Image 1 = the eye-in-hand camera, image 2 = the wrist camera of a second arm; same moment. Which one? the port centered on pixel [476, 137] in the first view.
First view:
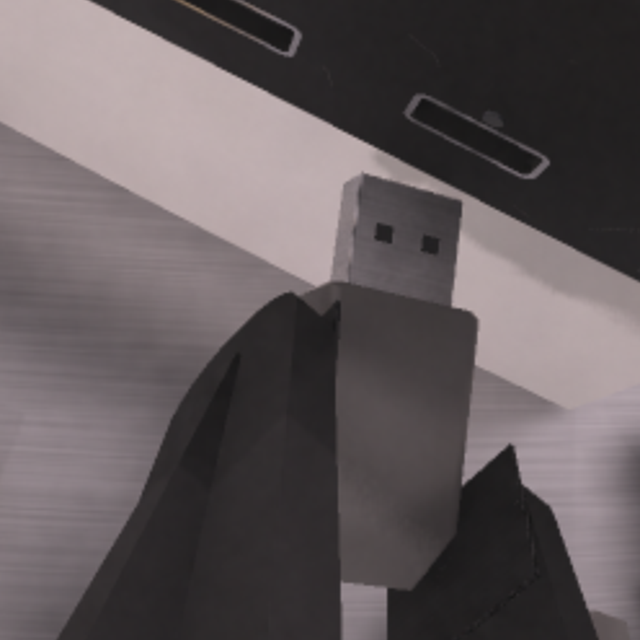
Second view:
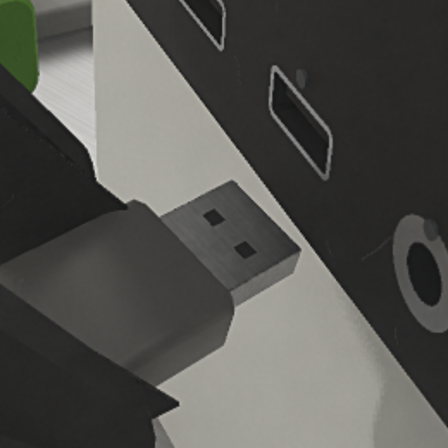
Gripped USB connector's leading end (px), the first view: (403, 191)
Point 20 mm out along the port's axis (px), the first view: (391, 327)
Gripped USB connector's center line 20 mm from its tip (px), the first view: (380, 380)
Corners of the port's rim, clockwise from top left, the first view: (423, 96), (545, 159), (526, 176), (409, 116)
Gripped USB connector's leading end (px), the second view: (263, 225)
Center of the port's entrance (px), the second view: (299, 122)
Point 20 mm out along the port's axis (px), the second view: (117, 162)
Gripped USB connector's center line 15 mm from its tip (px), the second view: (159, 283)
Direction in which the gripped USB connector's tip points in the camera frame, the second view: [0.68, -0.44, 0.58]
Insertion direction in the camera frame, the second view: [0.86, -0.26, 0.43]
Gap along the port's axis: 2 mm
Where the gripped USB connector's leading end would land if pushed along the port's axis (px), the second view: (278, 221)
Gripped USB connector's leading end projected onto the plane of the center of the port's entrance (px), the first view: (411, 175)

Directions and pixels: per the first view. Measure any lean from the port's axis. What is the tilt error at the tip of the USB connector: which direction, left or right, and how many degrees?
Left, 17°

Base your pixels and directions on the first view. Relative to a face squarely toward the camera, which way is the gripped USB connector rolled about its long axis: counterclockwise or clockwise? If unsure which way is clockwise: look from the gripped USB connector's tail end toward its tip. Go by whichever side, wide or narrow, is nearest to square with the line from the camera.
Clockwise

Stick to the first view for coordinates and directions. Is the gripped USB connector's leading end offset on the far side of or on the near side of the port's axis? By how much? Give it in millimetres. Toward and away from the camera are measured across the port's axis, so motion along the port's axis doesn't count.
15 mm to the far side

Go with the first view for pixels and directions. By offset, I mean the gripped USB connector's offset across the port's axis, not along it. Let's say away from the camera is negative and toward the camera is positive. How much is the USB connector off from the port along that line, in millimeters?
-15 mm

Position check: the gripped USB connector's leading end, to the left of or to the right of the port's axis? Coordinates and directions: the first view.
Left

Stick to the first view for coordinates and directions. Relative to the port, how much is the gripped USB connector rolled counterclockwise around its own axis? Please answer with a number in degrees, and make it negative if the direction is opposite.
-13

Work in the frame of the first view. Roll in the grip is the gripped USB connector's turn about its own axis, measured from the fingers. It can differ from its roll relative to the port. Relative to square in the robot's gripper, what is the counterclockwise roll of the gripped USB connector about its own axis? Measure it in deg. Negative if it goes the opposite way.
+2

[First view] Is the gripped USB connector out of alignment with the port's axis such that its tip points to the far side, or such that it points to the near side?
Near side

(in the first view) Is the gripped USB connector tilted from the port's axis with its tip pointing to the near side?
Yes
